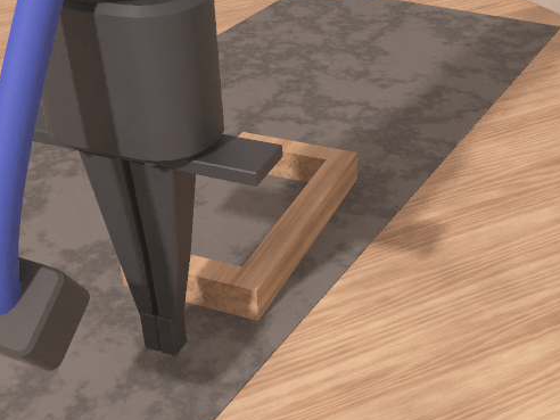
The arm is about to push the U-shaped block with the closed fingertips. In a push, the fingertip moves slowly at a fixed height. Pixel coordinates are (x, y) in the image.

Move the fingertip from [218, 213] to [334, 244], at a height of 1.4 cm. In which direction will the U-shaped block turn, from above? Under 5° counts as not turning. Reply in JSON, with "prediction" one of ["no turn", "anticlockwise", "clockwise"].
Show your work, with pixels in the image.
In the image, it goes mostly right.
The center of mass is at [271, 218]. Projected to the push's height, it's at [270, 212].
The push's line passes below the center of mass.
Pushing right, below the center of mass, turns it counterclockwise.
Answer: {"prediction": "anticlockwise"}
